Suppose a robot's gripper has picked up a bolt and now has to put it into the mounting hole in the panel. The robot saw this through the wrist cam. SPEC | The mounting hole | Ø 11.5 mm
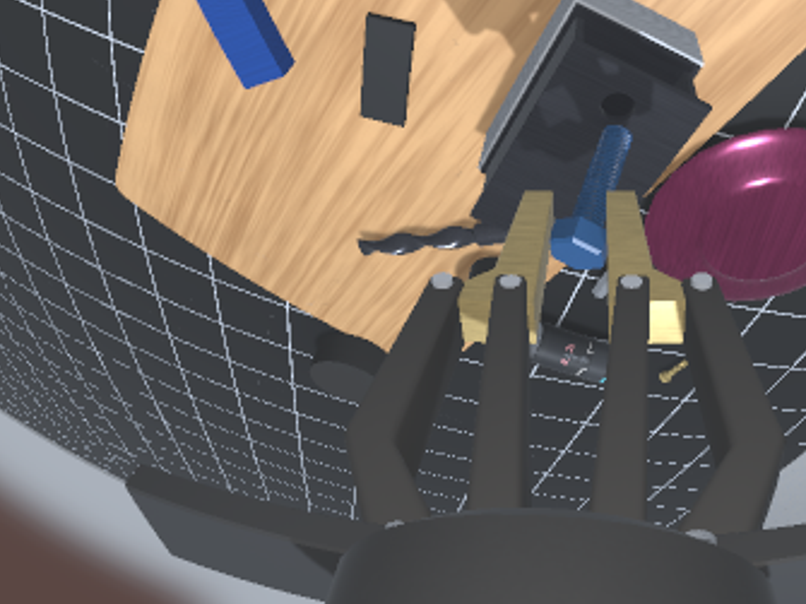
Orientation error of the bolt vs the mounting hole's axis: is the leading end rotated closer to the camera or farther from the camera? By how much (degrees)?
13° closer
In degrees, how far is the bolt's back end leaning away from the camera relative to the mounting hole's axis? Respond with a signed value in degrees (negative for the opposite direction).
13
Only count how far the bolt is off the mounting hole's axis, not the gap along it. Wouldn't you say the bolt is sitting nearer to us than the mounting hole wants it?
No
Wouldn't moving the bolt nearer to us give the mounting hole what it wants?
Yes
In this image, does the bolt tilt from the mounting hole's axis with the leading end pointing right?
yes
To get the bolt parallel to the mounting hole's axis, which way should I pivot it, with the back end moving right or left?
right
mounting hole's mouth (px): [618, 107]
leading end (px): [617, 134]
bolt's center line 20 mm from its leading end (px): [601, 182]
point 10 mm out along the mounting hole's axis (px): [618, 124]
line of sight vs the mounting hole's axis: 34°
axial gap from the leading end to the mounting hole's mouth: 7.3 mm
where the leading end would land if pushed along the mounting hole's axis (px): [617, 121]
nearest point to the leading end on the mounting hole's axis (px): [618, 120]
